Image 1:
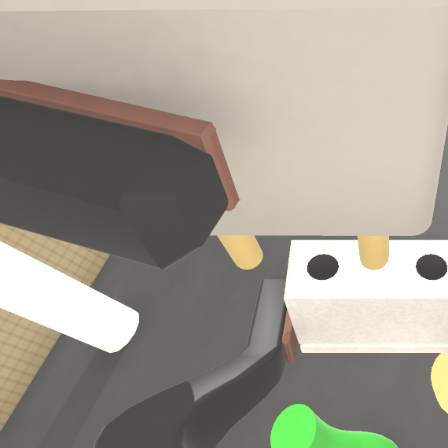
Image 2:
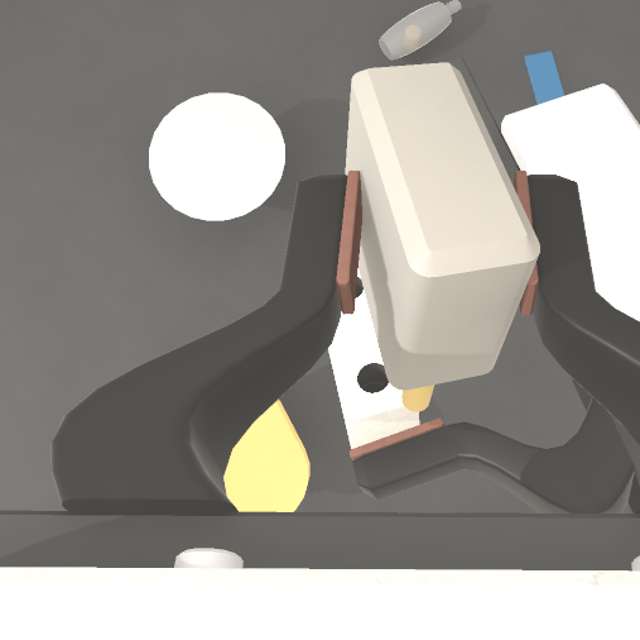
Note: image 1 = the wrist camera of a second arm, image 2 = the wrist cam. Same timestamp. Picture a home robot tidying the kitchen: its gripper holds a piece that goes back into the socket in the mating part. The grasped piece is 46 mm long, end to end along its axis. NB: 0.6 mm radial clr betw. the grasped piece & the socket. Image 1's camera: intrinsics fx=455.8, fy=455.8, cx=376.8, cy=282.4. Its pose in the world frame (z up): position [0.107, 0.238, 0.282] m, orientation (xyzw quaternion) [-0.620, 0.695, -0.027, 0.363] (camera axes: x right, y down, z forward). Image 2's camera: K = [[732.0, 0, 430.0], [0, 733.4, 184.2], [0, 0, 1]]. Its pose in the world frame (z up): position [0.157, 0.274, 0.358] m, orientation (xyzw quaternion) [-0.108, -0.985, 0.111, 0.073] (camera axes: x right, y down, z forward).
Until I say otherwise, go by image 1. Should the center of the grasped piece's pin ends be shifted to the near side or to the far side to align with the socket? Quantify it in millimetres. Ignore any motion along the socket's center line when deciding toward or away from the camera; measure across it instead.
Far side, 4 mm
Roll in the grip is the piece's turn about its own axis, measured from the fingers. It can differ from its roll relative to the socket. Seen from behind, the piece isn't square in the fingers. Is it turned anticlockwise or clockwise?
anticlockwise
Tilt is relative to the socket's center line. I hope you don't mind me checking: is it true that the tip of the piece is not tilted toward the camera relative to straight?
Yes
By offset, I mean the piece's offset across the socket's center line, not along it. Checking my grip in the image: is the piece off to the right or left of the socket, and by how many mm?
Left, 10 mm
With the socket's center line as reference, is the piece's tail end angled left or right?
Left
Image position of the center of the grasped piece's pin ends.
(311,258)
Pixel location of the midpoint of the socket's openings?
(377,266)
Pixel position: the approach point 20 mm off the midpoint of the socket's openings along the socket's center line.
(377,184)
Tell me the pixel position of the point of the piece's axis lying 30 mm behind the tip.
(262,104)
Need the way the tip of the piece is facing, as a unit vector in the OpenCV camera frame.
[0.02, 0.42, 0.91]
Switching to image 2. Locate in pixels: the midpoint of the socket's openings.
(360,330)
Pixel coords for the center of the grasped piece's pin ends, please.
(400,345)
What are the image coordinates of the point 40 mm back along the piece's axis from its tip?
(433,179)
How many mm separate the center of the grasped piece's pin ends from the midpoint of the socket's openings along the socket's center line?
9 mm
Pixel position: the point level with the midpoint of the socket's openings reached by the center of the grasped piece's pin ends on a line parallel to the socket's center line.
(402,372)
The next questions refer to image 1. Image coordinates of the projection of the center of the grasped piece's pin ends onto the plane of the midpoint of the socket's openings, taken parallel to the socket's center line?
(318,290)
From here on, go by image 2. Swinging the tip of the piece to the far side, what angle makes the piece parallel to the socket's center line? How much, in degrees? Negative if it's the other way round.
0
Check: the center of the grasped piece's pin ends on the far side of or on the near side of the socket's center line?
Near side
